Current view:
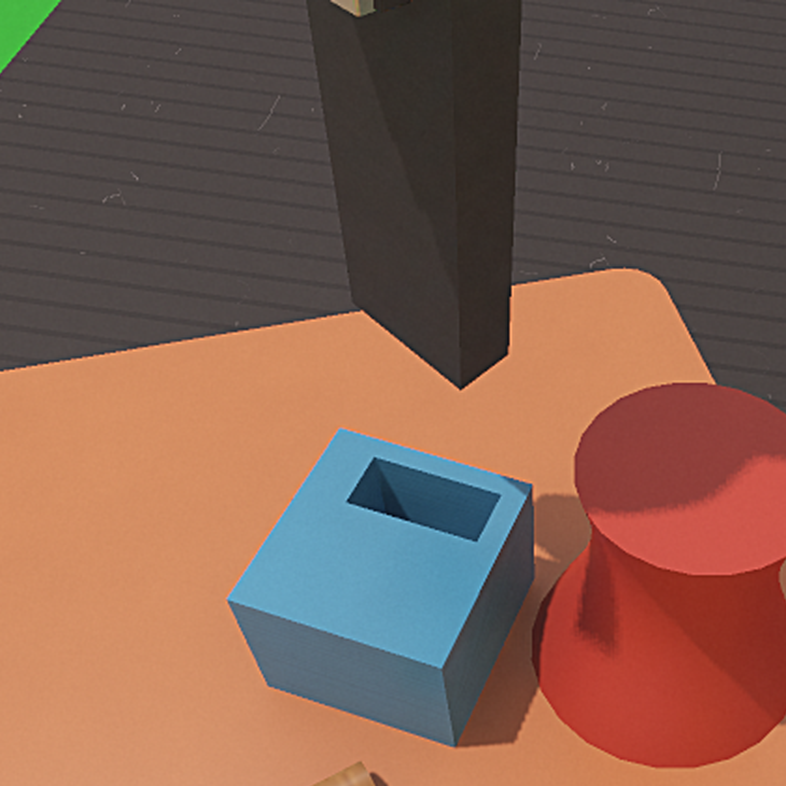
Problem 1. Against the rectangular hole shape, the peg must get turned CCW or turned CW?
CCW
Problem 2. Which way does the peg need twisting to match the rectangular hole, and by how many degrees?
Counterclockwise, 22°
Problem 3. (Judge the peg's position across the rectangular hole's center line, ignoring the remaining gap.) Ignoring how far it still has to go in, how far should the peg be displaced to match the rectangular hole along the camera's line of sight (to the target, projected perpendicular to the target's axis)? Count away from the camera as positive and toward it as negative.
-13.5 mm
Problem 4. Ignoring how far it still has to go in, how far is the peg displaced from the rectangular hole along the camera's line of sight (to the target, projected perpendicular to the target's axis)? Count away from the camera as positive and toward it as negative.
+13.5 mm
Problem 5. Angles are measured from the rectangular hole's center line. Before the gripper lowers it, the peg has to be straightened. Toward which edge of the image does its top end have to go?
Left
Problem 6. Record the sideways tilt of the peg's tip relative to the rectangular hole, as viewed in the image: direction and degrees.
Left, 2°
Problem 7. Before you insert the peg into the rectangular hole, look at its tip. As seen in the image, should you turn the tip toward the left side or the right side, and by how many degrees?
The right side, 2 degrees
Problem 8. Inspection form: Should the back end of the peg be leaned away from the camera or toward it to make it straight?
The back end should be leaned 7° away from the camera.
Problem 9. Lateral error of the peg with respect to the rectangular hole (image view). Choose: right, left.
Right
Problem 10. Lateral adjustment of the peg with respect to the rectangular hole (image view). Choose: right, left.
Left
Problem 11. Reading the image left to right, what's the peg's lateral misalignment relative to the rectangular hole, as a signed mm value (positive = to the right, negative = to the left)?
+7.3 mm
